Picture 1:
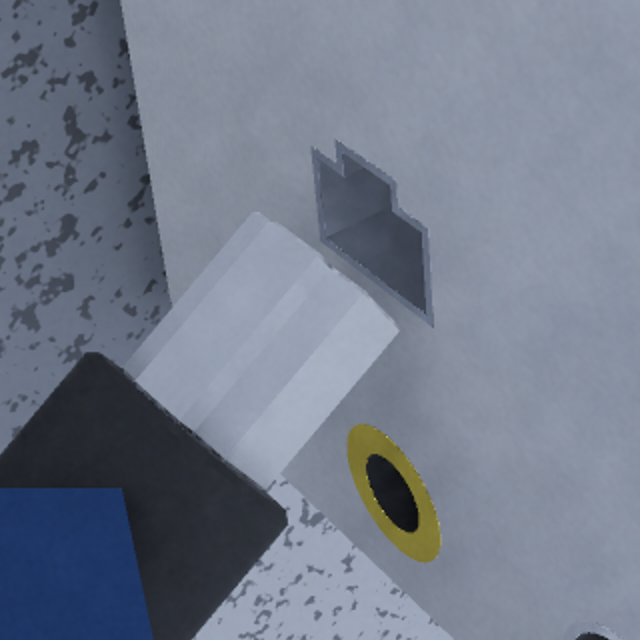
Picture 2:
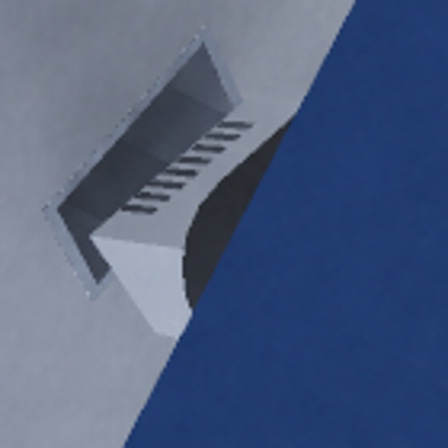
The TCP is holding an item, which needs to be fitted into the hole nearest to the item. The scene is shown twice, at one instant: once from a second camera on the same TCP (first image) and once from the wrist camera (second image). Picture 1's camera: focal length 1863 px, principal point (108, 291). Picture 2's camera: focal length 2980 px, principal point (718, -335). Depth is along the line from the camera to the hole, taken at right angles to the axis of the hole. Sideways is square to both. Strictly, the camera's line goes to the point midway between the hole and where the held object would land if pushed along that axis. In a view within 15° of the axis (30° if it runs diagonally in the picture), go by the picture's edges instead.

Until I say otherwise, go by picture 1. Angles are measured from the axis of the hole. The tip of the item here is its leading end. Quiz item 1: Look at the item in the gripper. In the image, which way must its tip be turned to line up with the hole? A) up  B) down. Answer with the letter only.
B
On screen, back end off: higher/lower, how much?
Lower, 24°
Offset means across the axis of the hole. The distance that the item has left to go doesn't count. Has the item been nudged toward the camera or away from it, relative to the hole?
Toward it
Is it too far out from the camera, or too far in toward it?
Too far in toward the camera, 1.0 mm.
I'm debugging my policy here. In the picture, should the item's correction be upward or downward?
Upward
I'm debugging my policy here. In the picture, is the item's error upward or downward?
Downward
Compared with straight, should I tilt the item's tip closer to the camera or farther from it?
Farther from the camera.
